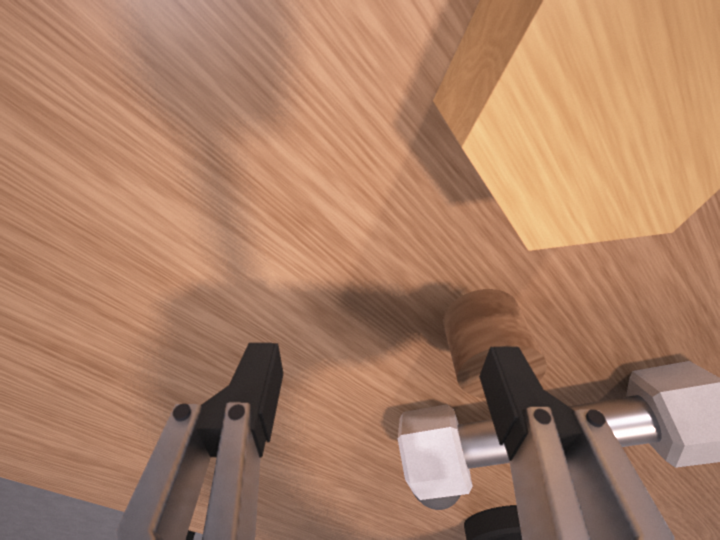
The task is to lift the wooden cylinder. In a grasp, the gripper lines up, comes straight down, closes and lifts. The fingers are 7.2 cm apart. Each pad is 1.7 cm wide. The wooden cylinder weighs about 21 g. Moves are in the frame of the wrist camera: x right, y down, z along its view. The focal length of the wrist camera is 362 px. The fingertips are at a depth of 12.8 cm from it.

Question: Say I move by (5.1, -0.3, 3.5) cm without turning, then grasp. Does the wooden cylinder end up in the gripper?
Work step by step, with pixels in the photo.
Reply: Open fingertips: (412, 334) and (571, 336)
Their height above the table: 1.7 cm
Way in: clear.
The fingers overlap it by 1.7 cm from their tips.
Width at the pads: 3.6 cm
Once gripped, the pads press on it head-on.
Weight: about 21 g
Center of mass: (490, 343), 0.5 cm horizontally from the middle of where it's gripped
The pads can hold that.
Answer: Yes.
